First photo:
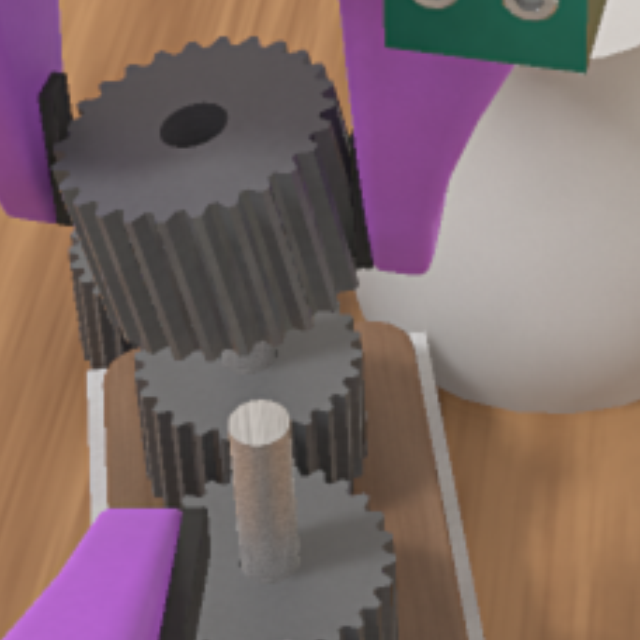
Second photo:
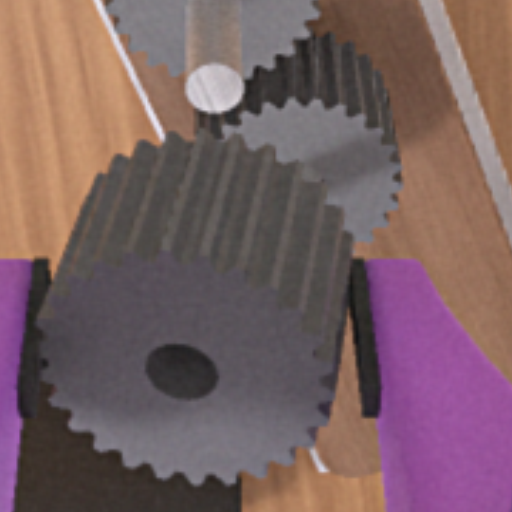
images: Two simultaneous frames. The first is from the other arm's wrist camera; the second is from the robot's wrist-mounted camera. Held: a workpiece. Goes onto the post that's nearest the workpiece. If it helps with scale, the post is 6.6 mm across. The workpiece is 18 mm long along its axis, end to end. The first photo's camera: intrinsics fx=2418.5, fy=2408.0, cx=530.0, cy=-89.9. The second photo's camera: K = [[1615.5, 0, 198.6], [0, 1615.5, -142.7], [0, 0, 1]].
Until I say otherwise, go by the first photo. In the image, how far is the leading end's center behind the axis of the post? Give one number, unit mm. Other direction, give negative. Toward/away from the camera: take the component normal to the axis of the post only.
-2
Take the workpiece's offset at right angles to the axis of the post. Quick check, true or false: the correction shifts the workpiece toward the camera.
False
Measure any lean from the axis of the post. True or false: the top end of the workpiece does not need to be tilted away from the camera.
True
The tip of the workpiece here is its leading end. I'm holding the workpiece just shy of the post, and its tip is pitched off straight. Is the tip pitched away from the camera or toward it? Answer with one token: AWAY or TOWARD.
TOWARD
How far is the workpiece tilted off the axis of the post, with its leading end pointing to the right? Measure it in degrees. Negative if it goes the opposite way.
+11
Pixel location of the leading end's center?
(239, 261)
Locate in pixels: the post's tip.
(259, 422)
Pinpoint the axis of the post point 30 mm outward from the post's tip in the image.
(241, 213)
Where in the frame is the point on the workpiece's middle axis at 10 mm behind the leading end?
(214, 186)
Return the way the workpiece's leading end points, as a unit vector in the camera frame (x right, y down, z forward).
[0.18, 0.82, 0.55]
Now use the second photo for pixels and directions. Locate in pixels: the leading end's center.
(216, 243)
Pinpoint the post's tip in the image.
(214, 88)
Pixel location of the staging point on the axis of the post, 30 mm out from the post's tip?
(217, 261)
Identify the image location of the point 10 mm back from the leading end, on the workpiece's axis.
(198, 312)
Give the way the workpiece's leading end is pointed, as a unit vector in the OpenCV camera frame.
[0.19, -0.44, 0.88]
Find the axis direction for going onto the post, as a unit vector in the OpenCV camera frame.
[0.00, -0.43, 0.90]
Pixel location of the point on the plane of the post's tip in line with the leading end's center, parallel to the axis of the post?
(214, 101)
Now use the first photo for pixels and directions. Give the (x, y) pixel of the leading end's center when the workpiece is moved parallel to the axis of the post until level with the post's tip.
(254, 434)
